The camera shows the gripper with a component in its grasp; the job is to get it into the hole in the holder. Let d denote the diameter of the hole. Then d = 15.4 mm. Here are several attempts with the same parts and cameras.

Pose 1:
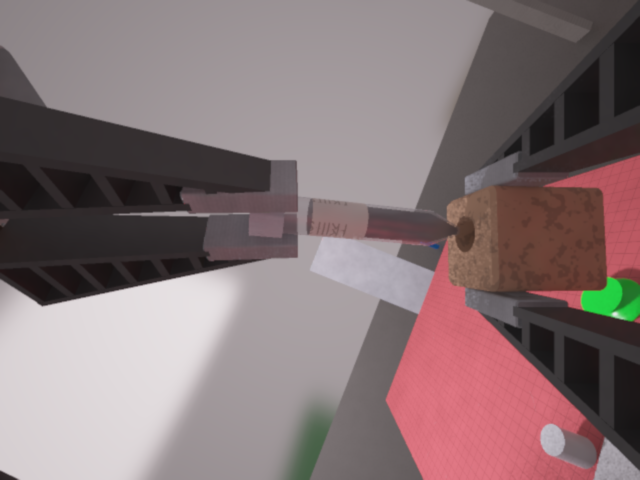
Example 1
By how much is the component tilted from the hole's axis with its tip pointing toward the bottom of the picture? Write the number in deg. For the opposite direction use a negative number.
5
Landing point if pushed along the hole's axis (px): [463, 231]

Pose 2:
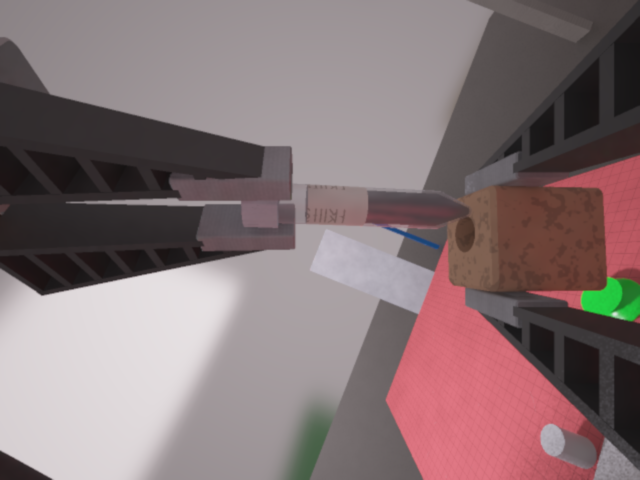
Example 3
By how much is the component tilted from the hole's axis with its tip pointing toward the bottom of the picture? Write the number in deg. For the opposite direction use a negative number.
2
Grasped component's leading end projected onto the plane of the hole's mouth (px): [477, 211]

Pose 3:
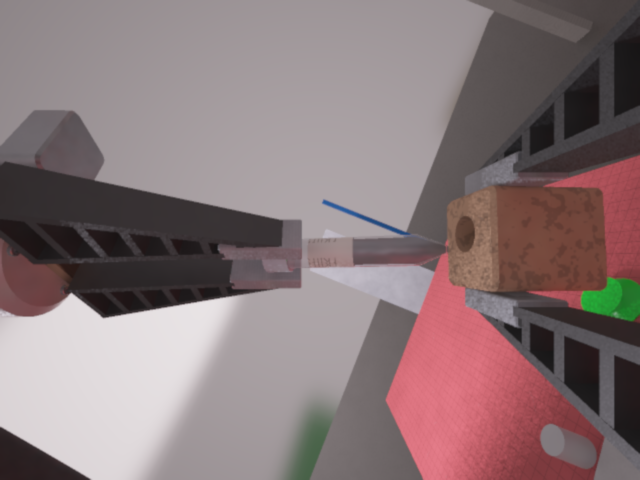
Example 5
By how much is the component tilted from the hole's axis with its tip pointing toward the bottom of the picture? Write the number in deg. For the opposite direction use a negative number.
-2
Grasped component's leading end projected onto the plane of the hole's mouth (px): [453, 249]

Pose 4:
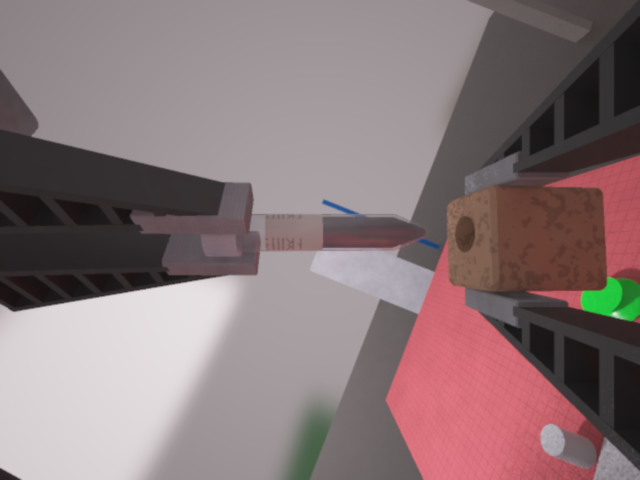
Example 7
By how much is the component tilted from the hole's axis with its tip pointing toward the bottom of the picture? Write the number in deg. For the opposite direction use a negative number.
-1
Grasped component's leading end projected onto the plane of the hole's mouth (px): [470, 232]
